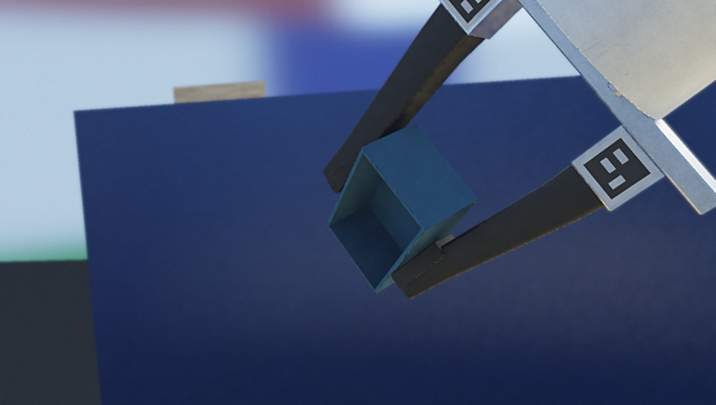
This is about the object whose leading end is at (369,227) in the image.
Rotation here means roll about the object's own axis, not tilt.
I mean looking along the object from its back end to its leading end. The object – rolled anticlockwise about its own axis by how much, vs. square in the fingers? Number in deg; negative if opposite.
-4
